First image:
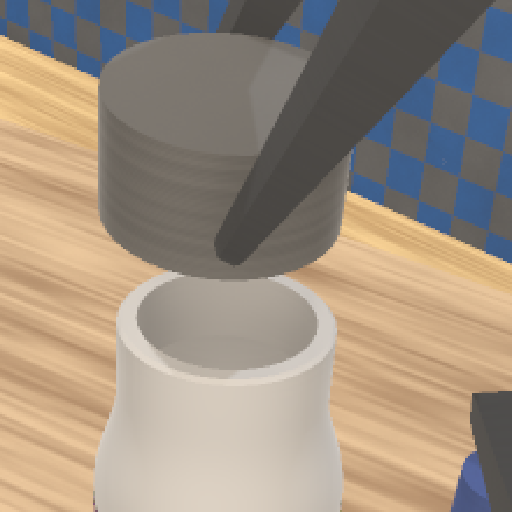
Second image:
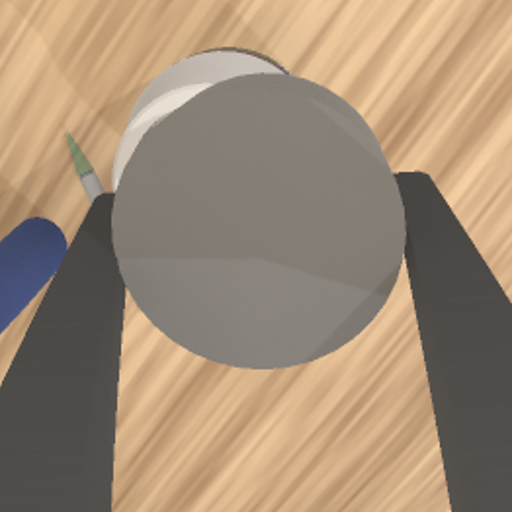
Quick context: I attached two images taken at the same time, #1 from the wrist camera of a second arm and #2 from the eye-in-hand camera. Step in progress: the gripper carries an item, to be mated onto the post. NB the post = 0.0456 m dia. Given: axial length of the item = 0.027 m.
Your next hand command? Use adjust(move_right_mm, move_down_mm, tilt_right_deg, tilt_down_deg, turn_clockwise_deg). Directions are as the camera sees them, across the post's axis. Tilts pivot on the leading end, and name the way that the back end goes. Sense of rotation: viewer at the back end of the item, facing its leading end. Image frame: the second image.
adjust(-13.3, 1.2, 4, -1, 0)
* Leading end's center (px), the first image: [220, 211]
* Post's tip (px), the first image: [227, 318]
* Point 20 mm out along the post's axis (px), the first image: [231, 232]
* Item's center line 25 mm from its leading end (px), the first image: [228, 99]
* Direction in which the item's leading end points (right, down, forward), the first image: [-0.09, 0.74, 0.67]
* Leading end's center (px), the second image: [267, 195]
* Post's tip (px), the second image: [209, 183]
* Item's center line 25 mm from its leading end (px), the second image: [257, 233]
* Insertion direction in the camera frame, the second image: [-0.06, -0.26, 0.96]
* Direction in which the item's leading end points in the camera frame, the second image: [0.00, -0.27, 0.96]
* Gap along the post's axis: 17 mm
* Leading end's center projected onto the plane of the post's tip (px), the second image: [267, 177]
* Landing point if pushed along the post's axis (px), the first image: [217, 284]
